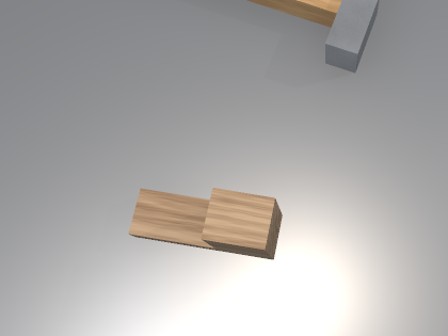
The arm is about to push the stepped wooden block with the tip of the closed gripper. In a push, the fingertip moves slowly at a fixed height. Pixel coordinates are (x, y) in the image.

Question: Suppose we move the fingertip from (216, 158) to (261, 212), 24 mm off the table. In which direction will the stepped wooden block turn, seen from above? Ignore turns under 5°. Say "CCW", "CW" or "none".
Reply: CW
